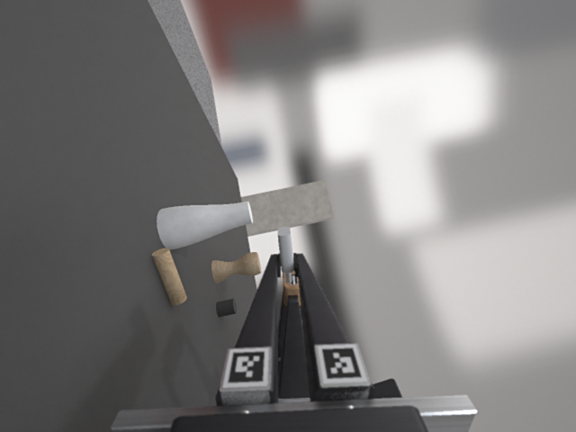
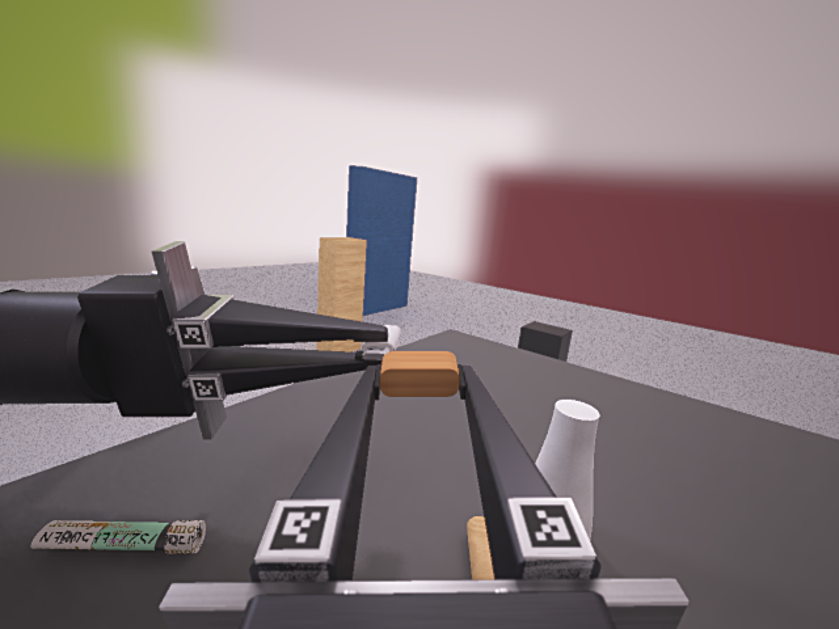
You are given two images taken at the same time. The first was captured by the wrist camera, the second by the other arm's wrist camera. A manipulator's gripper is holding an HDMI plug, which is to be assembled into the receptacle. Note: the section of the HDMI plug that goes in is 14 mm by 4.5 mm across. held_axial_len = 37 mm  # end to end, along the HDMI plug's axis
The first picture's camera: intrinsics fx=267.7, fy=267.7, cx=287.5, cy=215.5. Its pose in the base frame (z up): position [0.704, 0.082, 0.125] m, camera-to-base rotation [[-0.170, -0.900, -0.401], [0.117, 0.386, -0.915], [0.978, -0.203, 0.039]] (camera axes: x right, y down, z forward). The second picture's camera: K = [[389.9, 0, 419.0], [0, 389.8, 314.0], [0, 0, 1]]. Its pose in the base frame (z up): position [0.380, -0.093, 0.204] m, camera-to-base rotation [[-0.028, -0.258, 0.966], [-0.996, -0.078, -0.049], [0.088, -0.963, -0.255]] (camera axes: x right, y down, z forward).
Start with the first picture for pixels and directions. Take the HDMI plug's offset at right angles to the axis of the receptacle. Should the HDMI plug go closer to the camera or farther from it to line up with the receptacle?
Farther
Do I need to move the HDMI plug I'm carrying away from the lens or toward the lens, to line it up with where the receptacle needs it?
I need to move it away from the lens.
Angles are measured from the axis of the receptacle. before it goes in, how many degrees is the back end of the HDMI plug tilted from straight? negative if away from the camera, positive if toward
-6°
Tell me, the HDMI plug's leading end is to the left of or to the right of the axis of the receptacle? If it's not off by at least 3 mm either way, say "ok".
left
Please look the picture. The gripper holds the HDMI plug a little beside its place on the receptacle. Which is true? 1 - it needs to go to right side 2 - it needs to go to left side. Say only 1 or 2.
1
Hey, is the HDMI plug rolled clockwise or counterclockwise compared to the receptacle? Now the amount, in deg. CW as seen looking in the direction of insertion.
0 degrees
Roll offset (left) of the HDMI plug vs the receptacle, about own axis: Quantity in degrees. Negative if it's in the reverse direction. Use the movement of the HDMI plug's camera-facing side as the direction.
0
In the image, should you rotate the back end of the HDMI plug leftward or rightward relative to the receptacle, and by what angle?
Rightward, 4°
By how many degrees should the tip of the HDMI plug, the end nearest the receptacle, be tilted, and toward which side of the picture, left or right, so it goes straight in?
4° to the left
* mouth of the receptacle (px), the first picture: (293, 279)
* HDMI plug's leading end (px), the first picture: (288, 278)
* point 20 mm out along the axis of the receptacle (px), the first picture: (293, 258)
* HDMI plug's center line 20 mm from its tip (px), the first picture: (286, 253)
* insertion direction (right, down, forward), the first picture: [0.02, 0.92, 0.39]
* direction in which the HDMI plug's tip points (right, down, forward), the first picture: [0.09, 0.95, 0.29]
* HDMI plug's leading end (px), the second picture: (374, 356)
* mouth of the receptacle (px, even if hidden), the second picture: (405, 362)
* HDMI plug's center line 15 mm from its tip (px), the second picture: (380, 345)
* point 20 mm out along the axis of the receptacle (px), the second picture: (405, 343)
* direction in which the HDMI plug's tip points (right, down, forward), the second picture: [-0.10, 0.33, -0.94]
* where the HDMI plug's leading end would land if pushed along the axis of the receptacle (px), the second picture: (372, 369)
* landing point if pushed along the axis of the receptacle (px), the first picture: (289, 293)
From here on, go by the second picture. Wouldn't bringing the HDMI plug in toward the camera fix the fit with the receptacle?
Yes
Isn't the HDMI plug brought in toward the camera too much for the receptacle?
No
